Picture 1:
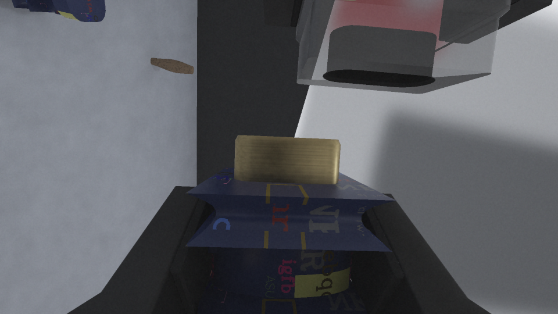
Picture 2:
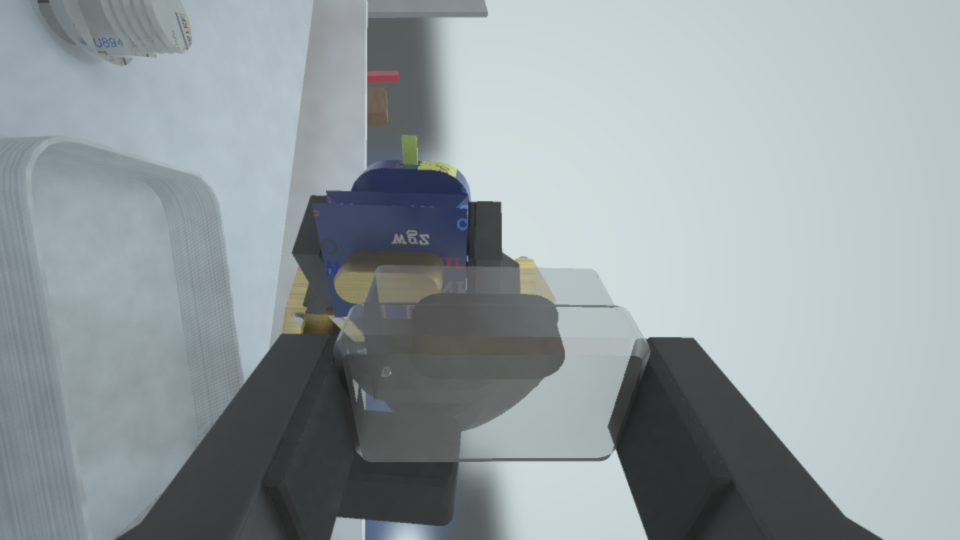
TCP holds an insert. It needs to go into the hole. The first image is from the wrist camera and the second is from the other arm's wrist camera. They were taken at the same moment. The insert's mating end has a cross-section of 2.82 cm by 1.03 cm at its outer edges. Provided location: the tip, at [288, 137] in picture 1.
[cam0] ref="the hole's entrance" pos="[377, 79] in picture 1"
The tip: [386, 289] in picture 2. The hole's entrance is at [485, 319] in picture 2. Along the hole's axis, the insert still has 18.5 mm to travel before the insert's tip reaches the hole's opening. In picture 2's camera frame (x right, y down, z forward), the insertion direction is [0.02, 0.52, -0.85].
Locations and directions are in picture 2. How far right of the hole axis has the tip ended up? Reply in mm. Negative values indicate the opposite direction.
-23.7

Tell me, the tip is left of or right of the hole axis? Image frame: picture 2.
Left

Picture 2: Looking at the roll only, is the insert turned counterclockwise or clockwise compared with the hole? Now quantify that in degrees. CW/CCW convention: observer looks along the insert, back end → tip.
0°

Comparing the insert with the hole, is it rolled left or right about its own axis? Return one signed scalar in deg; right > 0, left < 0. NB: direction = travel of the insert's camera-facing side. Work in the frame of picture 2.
0

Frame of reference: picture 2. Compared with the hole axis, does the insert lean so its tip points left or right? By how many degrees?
Left, 2°

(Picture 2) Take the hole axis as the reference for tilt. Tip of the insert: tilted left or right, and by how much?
Left by 2°

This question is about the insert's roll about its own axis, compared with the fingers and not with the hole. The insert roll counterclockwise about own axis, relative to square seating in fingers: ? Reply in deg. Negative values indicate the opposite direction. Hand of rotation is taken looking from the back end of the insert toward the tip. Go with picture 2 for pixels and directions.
0

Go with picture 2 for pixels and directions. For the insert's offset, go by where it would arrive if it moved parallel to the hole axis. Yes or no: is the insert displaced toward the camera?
No
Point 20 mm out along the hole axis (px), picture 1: [369, 148]
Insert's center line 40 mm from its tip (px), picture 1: [281, 279]
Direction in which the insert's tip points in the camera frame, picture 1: [0.04, -1.00, -0.08]
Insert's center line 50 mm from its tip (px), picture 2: [415, 214]
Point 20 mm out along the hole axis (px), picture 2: [482, 270]
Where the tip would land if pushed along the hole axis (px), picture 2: [371, 336]
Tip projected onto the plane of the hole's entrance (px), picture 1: [293, 66]
